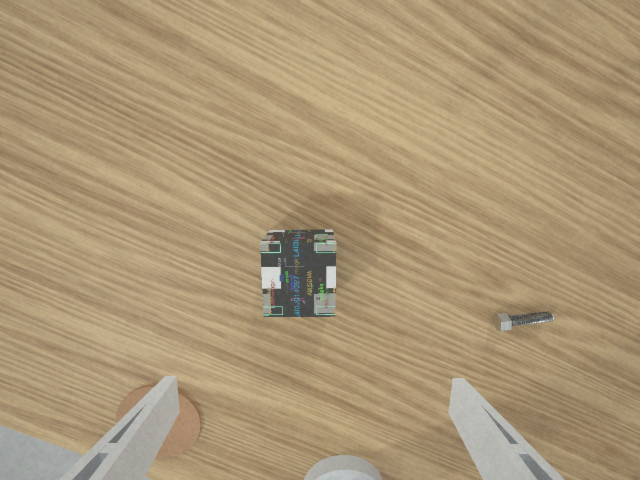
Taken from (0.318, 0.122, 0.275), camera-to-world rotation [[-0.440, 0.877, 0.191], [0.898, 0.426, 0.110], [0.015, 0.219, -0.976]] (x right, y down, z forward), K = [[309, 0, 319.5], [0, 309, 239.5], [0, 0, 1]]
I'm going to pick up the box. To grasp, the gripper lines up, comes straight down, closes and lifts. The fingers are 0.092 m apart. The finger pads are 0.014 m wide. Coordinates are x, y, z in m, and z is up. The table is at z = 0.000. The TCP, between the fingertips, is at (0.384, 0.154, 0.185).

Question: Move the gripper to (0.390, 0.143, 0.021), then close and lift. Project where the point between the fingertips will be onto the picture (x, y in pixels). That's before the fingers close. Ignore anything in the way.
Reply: (300, 259)

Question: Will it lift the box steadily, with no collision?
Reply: Yes

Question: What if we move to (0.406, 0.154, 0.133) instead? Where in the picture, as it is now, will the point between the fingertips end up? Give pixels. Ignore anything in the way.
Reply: (296, 357)

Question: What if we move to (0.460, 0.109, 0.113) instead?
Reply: (192, 380)

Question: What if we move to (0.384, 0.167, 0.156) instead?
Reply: (341, 359)

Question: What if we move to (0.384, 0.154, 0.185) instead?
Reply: (316, 393)

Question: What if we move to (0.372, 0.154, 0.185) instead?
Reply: (331, 365)

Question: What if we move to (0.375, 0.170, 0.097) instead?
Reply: (345, 291)

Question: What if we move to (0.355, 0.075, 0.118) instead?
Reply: (198, 196)

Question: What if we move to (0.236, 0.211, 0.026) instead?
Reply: (466, 125)
